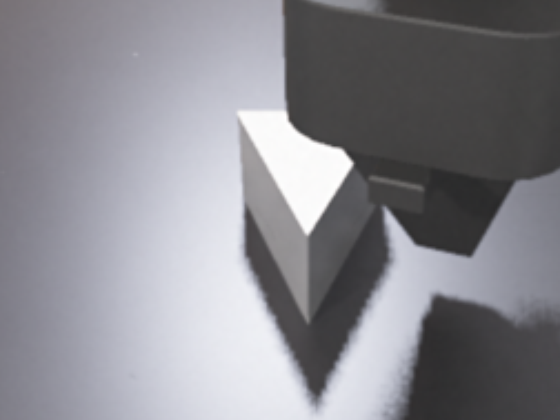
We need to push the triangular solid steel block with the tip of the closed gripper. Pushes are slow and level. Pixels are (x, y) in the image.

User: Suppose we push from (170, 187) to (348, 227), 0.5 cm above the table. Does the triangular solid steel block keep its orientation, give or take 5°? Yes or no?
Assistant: No
